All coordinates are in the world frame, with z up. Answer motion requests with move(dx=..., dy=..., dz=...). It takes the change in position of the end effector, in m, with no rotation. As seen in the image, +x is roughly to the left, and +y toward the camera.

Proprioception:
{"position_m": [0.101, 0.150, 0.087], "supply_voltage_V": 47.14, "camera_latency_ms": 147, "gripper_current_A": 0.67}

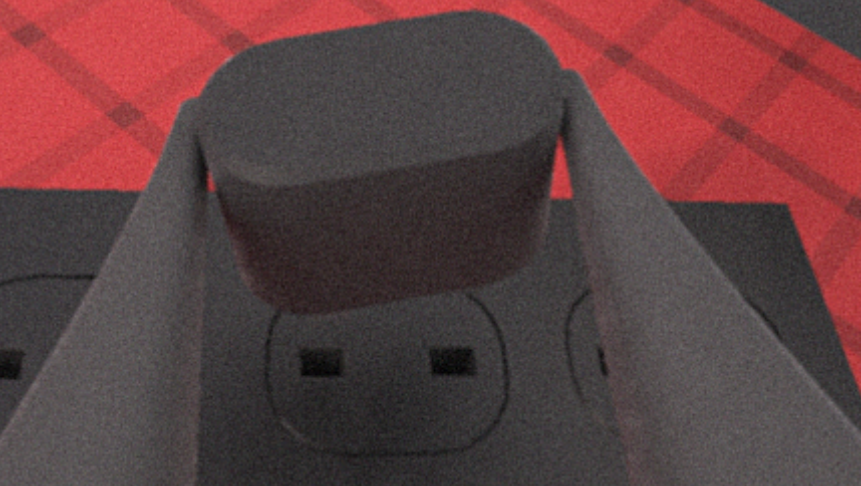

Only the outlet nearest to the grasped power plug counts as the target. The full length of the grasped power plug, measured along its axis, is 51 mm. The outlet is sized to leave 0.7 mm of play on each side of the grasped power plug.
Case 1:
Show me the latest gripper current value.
0.67 A

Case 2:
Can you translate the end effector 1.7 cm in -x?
move(dx=-0.017, dy=0.000, dz=0.000)
